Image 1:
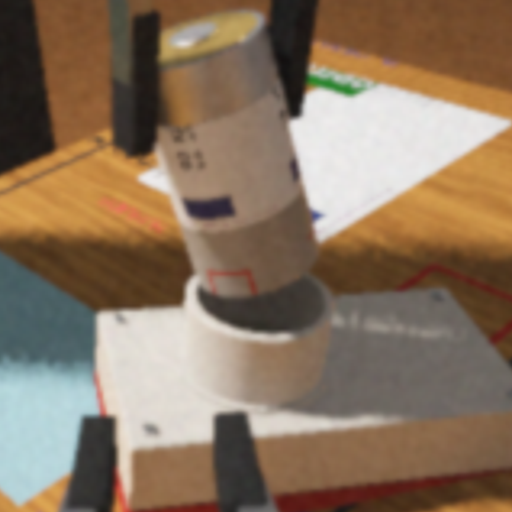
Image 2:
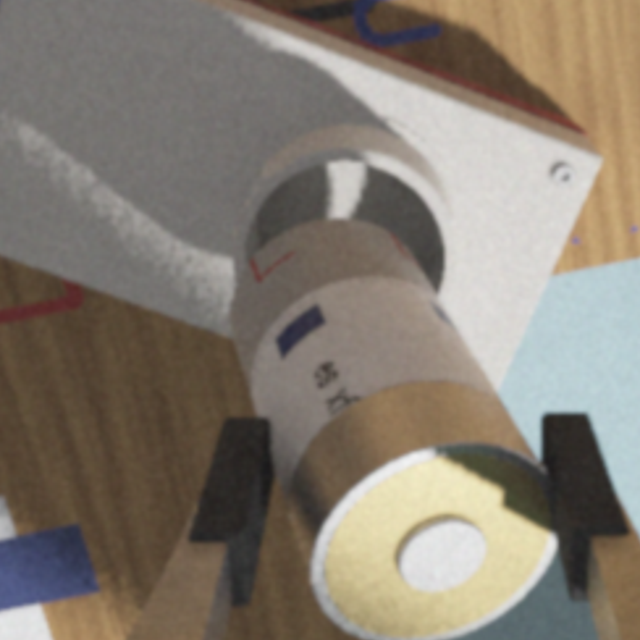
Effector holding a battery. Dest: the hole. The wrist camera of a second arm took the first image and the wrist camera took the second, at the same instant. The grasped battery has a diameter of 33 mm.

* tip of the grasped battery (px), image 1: (258, 261)
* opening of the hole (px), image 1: (260, 296)
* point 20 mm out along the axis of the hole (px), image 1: (269, 229)
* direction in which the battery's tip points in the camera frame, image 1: [0.31, 0.79, 0.53]
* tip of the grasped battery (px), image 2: (327, 305)
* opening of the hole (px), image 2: (345, 260)
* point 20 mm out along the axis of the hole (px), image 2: (340, 298)
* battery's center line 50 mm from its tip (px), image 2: (414, 495)
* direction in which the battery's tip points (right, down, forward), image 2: [-0.27, -0.50, 0.82]
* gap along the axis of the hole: 7 mm
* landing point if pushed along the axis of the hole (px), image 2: (329, 293)
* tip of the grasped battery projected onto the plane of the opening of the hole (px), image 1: (255, 282)
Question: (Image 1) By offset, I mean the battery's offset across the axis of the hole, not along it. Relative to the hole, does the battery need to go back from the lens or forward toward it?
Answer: Forward toward the lens, 6 mm.
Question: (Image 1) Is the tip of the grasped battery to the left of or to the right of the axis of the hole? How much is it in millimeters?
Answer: left, 2 mm
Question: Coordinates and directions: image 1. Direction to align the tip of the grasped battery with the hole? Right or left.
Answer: right
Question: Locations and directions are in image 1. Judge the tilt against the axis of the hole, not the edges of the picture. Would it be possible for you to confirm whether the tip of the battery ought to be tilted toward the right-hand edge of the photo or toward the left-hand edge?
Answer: It ought to be tilted toward the left-hand edge.
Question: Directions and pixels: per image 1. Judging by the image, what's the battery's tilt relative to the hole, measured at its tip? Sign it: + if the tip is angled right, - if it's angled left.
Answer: 20°
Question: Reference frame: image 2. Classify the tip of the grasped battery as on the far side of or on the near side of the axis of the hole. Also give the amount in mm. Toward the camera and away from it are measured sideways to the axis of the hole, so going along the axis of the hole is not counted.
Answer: far side, 6 mm
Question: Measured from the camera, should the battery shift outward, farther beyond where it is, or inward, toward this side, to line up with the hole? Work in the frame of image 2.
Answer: Inward
